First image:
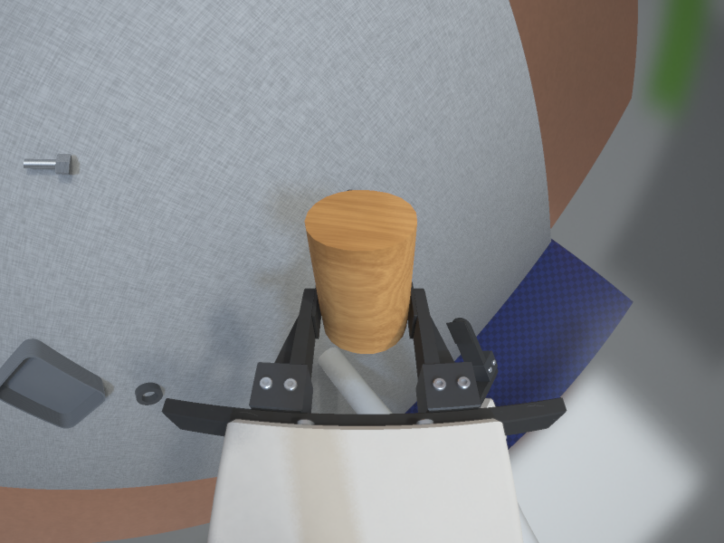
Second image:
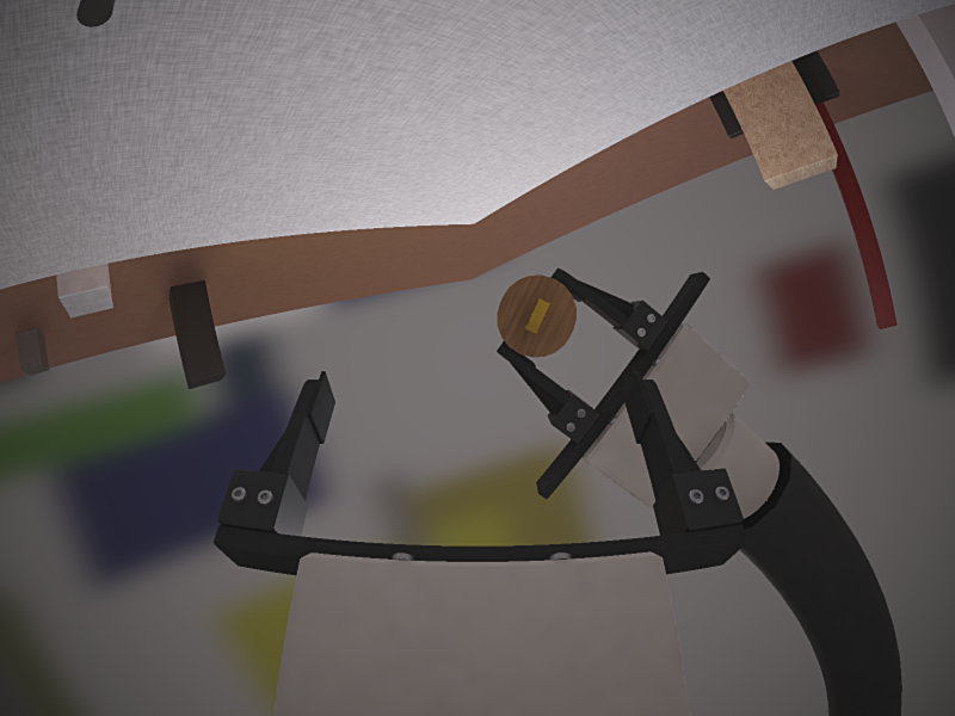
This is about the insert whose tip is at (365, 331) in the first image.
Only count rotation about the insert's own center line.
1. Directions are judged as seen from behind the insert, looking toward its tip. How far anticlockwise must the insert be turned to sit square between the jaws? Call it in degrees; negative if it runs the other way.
12
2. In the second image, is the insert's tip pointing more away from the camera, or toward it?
Toward
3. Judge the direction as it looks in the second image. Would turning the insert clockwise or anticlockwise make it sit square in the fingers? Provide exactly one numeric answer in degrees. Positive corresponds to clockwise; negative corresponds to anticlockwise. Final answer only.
12
